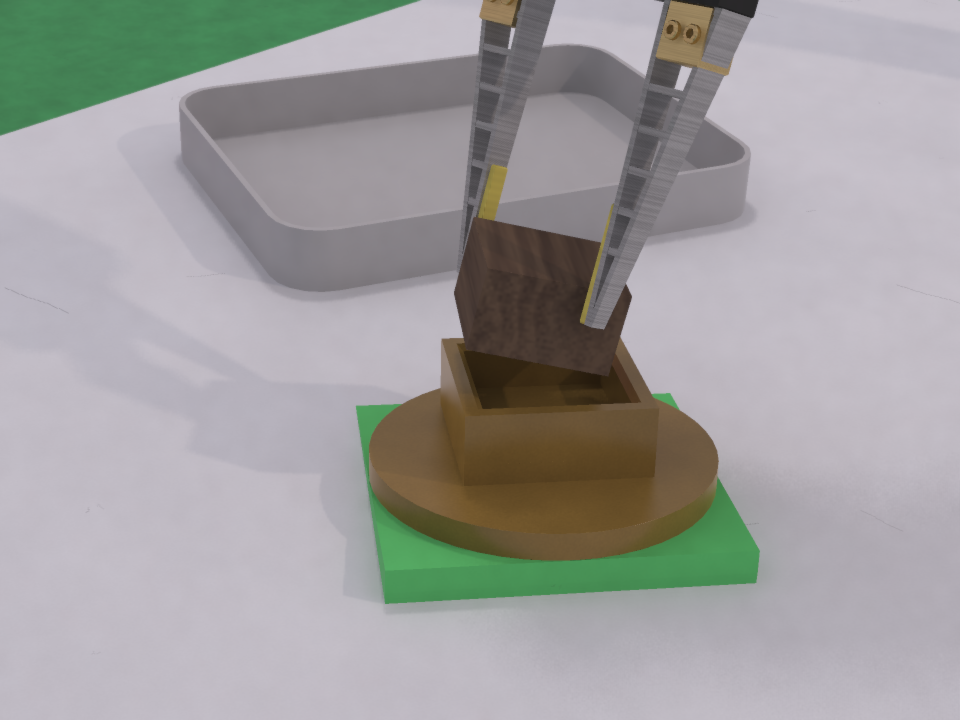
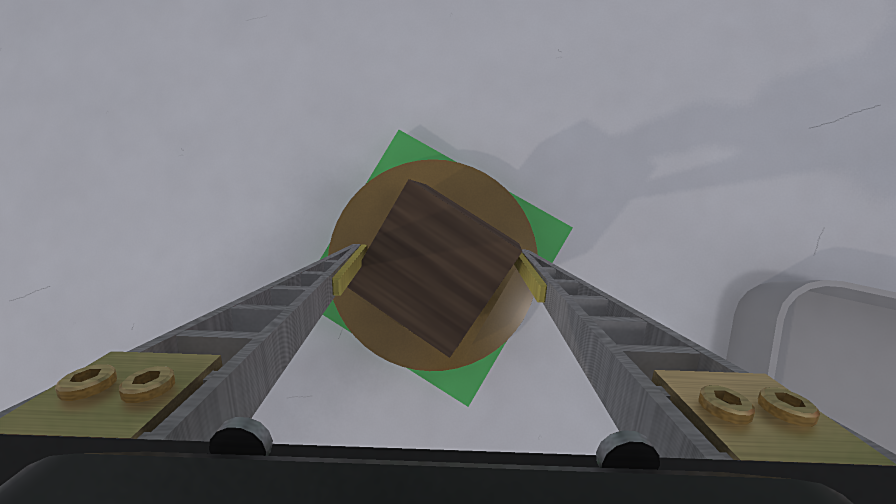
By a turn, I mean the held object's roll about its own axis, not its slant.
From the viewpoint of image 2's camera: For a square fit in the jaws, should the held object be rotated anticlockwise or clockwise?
anticlockwise

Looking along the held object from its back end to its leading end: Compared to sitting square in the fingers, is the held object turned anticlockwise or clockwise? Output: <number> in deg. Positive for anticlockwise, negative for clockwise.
-30

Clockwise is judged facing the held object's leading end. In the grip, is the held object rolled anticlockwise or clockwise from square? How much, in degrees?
30° anticlockwise

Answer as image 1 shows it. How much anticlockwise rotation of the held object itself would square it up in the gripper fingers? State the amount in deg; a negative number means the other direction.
30
